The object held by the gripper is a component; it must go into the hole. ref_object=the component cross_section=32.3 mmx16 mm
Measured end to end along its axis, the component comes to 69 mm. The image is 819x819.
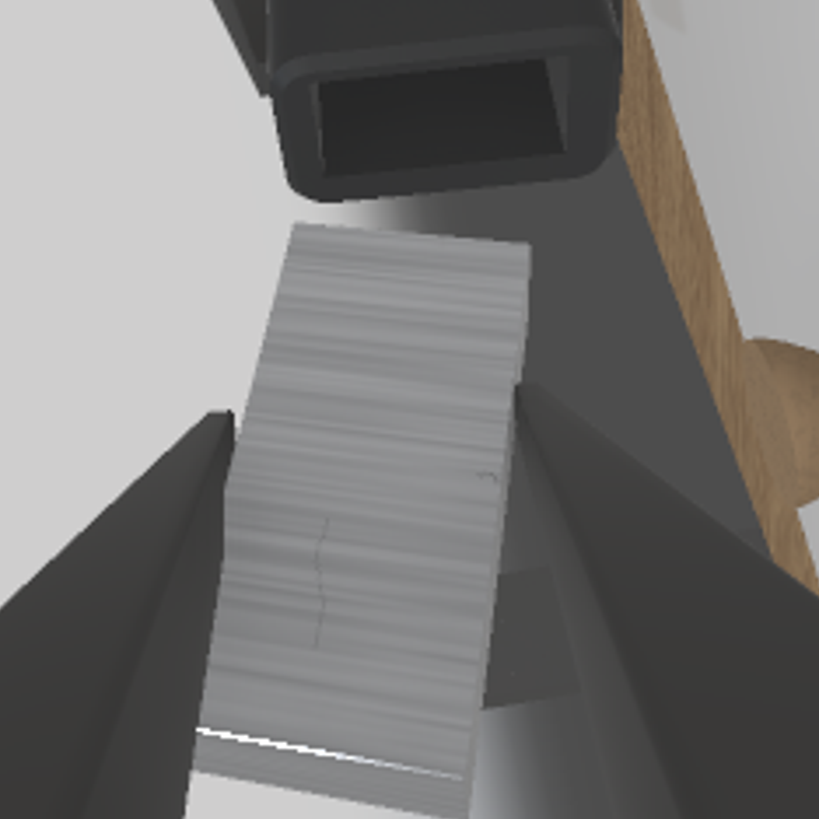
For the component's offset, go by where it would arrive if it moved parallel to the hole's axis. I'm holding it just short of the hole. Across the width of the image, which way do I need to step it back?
To the right.
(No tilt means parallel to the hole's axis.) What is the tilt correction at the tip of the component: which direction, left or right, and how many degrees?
Left, 14°
